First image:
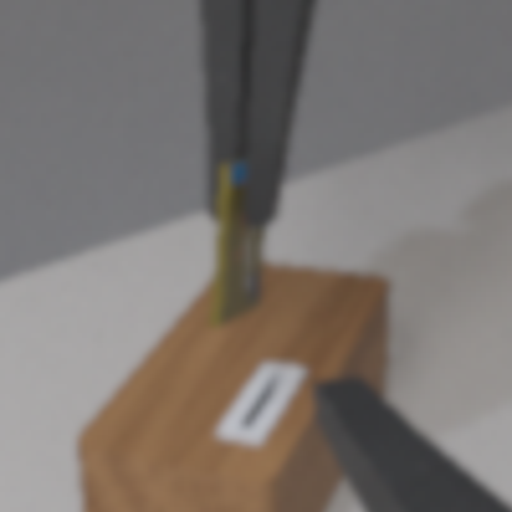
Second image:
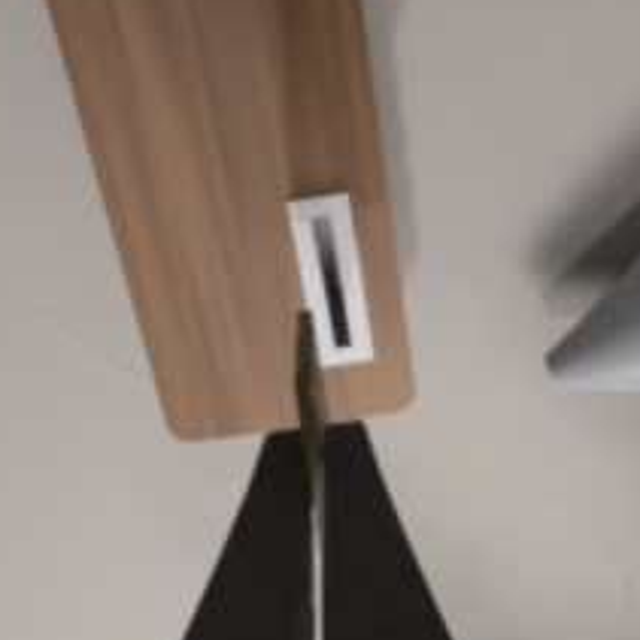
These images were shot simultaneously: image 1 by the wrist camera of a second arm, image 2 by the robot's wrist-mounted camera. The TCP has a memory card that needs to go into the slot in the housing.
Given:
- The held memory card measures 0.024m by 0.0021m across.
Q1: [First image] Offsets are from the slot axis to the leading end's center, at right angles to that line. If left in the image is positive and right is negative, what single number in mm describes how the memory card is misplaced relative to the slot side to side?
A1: +5.3 mm
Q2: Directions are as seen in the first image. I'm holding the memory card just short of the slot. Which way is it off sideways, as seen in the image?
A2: Left.
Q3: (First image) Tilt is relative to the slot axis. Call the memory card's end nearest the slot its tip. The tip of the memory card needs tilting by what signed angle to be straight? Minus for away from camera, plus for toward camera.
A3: -14.4°
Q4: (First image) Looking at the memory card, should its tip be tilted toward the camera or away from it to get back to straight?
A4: away
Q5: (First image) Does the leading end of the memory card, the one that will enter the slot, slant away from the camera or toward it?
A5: toward
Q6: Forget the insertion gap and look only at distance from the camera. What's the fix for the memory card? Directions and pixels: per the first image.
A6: Move it away from the camera.
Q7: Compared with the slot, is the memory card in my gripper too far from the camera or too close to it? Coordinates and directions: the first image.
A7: It's too close to the camera.
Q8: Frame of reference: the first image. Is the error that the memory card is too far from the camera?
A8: No
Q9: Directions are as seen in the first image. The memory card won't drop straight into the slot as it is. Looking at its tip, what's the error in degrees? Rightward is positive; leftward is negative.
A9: -5.0°
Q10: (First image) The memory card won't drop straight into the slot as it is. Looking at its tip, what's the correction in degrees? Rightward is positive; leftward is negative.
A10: +5.0°
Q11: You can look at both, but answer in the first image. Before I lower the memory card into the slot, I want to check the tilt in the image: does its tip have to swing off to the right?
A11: Yes
